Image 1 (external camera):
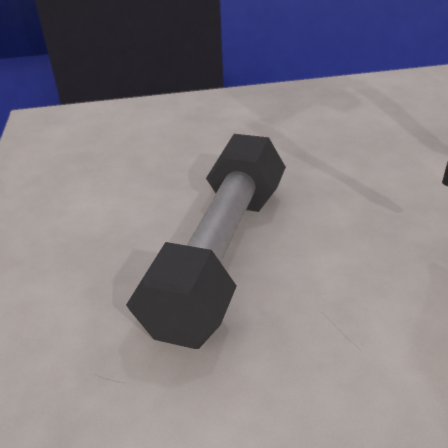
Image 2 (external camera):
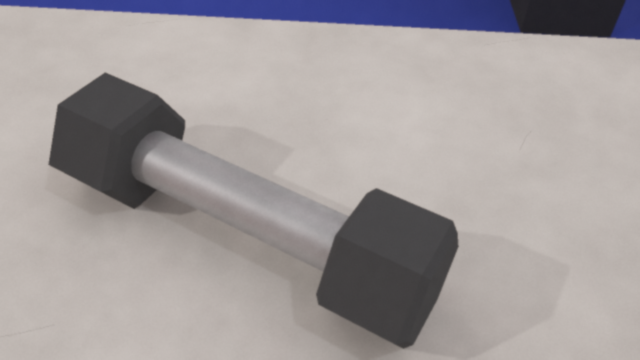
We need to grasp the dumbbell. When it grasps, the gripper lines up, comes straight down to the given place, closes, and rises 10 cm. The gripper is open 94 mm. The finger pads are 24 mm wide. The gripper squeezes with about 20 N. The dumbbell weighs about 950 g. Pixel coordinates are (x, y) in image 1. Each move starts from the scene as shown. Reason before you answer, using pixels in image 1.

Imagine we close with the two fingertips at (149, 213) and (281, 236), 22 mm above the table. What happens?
Way in: clear.
The fingers overlap it by 14 mm from their tips.
Width at the pads: 23 mm
Once gripped, the pads press on it head-on.
Weight: about 950 g
Center of mass: (219, 224), 2 mm horizontally from the middle of where it's gripped
The pads can hold that.
Answer: It's held firmly, and lifts cleanly.

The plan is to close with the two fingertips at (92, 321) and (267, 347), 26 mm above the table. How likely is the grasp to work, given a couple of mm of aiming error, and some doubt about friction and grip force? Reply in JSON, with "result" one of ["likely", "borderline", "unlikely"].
Way in: clear.
The fingers overlap it by 21 mm from their tips.
They only catch its edge, so the first finger pushes it aside.
Answer: {"result": "unlikely"}
